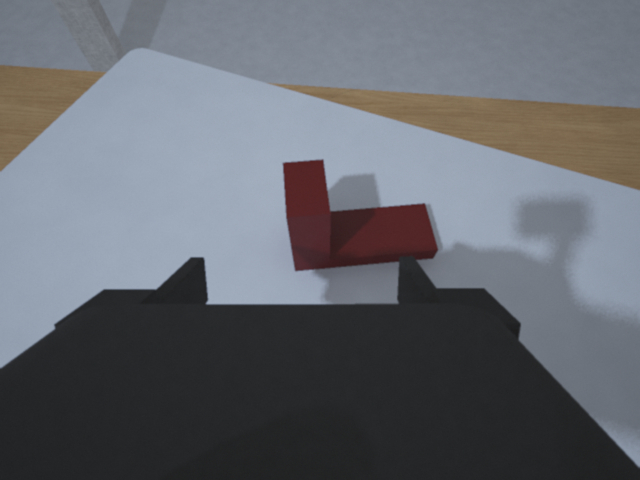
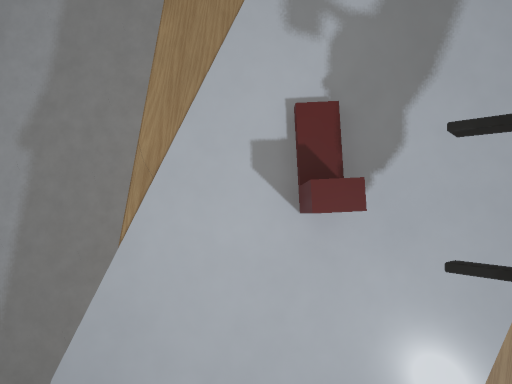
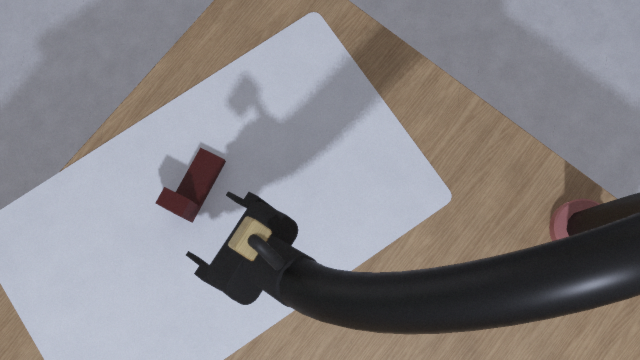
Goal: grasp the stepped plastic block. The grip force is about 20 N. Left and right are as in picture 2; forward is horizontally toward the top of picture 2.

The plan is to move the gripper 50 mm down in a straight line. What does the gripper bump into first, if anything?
Nothing
